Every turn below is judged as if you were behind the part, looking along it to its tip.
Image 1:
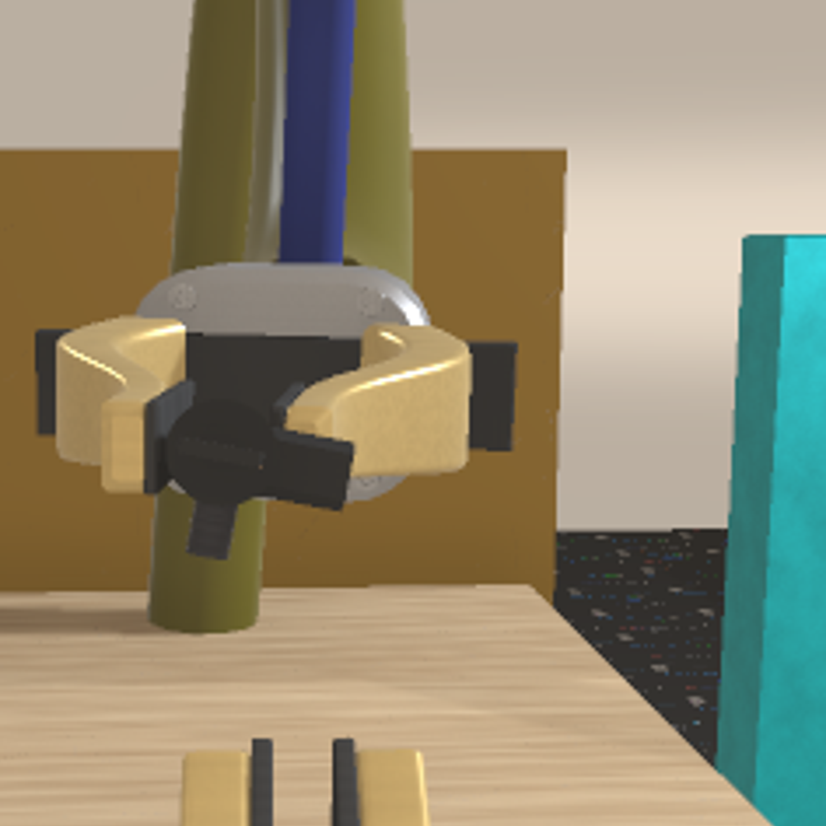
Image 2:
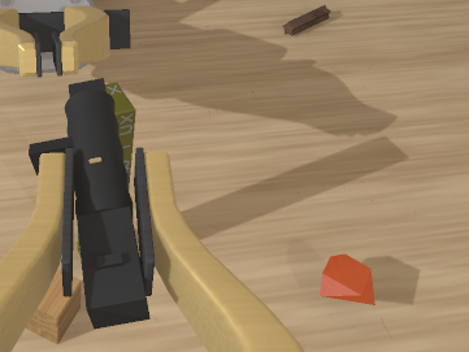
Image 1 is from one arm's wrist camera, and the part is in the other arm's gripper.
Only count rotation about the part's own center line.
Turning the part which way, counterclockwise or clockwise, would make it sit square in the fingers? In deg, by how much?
clockwise, 9°

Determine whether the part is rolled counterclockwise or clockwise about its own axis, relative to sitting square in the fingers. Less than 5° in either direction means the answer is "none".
counterclockwise
